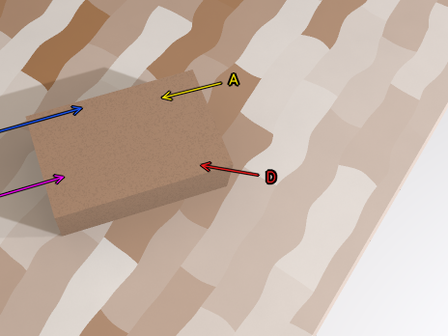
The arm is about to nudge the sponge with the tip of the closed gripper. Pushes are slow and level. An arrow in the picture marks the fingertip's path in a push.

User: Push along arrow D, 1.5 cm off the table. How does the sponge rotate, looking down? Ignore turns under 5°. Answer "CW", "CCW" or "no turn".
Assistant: no turn

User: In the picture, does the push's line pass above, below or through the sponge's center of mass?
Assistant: Through it

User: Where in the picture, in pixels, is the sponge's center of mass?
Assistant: (128, 152)

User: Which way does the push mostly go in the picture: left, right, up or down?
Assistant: left

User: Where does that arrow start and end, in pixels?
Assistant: From (257, 175) to (201, 165)
